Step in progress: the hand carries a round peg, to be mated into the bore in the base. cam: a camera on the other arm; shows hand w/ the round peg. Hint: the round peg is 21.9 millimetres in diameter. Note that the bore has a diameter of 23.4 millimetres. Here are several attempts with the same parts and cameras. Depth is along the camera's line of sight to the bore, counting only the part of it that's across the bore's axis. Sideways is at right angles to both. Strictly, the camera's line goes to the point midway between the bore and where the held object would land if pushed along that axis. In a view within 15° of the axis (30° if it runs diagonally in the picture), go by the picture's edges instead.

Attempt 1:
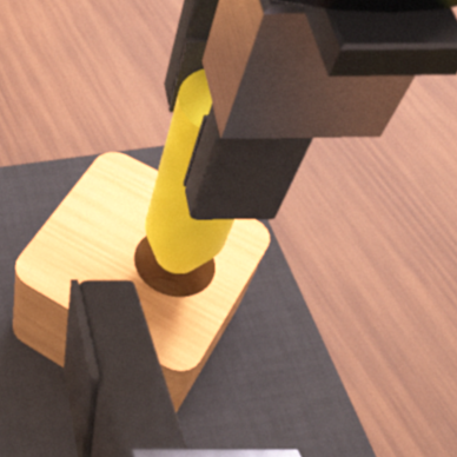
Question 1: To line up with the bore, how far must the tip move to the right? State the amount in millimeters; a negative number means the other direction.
0.0
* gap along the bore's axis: 3.5 mm

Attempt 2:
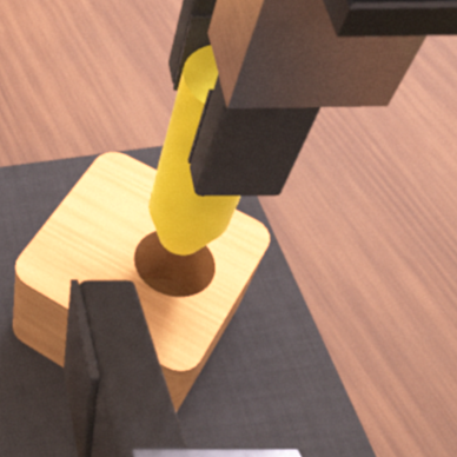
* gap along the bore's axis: 7.3 mm

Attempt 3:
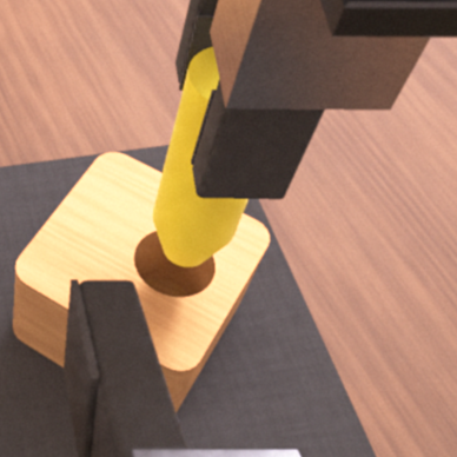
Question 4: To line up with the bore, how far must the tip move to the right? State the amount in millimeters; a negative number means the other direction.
-1.6
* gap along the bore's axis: 9.0 mm
